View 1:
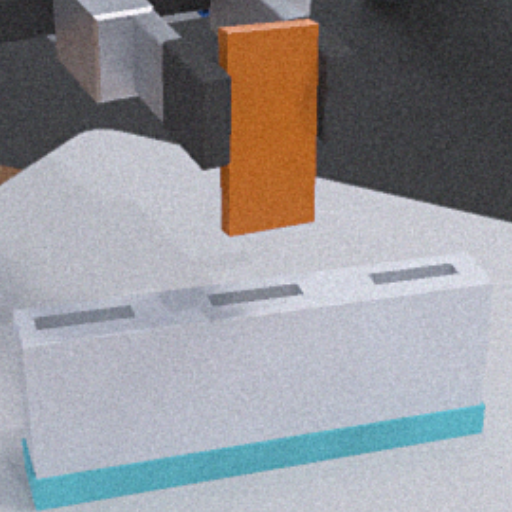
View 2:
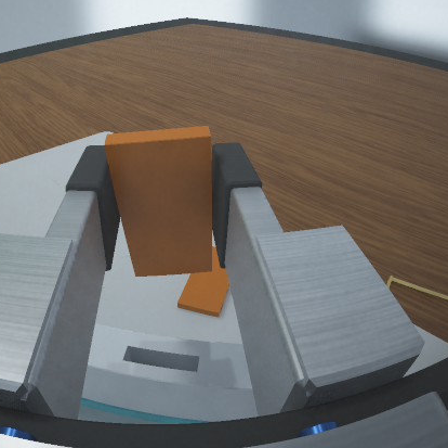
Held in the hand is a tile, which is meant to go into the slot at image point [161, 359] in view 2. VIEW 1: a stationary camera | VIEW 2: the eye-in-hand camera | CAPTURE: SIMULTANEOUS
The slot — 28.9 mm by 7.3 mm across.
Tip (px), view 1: (268, 226)
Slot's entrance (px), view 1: (255, 294)
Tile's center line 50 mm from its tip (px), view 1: (268, 51)
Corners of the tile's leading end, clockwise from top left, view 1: (221, 231), (305, 216), (314, 222), (229, 237)
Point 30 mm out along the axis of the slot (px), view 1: (255, 206)
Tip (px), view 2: (173, 269)
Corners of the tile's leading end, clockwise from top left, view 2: (136, 265), (210, 260), (211, 271), (135, 277)
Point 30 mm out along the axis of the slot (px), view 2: (156, 319)
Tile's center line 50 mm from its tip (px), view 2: (159, 157)
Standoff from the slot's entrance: 34.0 mm
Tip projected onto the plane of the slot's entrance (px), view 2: (175, 319)
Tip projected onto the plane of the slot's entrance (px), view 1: (267, 328)
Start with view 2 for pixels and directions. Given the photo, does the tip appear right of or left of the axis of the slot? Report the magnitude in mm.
Right, 6.8 mm
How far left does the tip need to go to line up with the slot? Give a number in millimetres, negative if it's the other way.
6.8
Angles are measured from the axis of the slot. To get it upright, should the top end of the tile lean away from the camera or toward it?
away
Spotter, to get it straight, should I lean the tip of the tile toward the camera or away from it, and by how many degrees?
Toward the camera, 5°
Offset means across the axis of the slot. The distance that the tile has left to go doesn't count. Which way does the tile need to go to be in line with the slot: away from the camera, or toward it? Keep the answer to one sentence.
It needs to go toward the camera.
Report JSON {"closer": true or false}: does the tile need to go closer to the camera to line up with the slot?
{"closer": true}
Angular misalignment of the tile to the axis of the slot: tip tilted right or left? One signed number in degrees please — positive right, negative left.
3
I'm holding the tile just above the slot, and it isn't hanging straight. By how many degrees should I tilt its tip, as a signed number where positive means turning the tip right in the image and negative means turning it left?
-3°
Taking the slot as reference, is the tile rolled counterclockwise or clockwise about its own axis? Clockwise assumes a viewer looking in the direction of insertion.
Counterclockwise
